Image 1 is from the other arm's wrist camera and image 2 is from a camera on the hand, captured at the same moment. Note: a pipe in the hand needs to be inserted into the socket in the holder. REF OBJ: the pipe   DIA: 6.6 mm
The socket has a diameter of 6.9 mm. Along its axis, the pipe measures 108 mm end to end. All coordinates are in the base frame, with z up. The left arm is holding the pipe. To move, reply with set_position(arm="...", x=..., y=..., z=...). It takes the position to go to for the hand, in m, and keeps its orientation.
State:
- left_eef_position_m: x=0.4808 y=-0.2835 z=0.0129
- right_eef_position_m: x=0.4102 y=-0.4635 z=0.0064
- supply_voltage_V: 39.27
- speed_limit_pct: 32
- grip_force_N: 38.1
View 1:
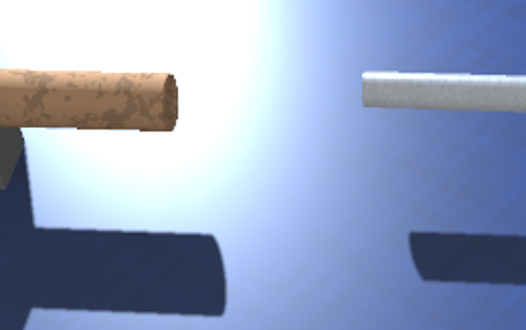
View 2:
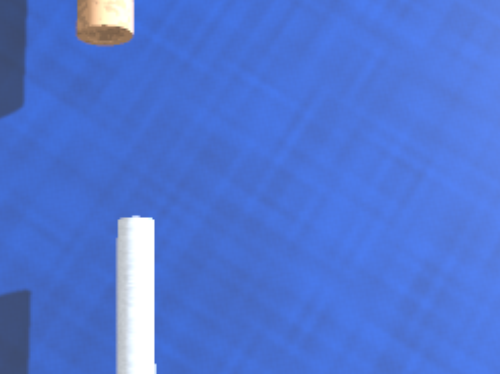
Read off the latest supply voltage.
39.27 V
